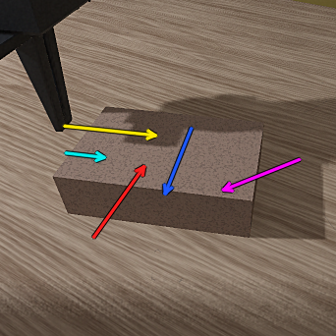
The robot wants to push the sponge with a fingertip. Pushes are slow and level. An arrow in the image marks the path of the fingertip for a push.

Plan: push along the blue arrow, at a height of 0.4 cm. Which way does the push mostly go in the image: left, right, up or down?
down

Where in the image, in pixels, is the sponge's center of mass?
[170, 165]

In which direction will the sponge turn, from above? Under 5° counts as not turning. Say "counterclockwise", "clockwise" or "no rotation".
no rotation
